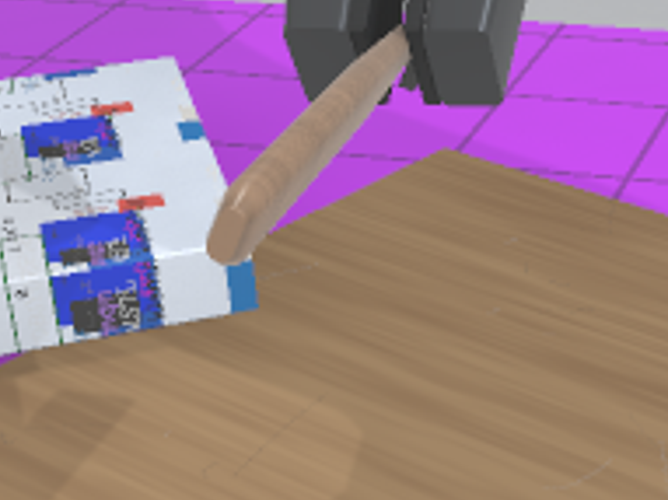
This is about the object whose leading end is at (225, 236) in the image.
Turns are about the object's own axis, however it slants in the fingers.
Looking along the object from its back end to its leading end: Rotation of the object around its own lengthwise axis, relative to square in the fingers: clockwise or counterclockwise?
counterclockwise
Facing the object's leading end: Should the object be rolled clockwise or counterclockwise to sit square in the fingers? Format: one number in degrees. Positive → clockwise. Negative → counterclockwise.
-25
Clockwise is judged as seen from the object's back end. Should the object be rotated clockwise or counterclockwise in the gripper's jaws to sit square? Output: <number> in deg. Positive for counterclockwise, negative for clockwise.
-25
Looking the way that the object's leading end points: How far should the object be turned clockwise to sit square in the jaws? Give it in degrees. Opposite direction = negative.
25
